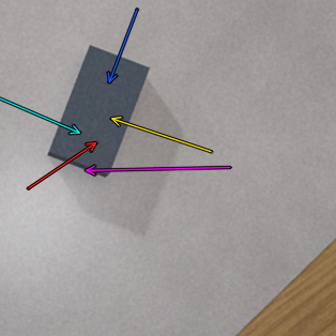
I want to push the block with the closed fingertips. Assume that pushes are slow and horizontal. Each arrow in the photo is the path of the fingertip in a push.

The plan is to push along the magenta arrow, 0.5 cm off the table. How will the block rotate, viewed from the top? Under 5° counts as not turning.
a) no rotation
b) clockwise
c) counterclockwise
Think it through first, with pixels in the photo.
The push goes from (230, 167) to (86, 170).
In the photo, it goes mostly left.
The center of mass is at (97, 112).
The push's line passes below the center of mass.
Pushing left, below the center of mass, turns it clockwise.
Answer: b
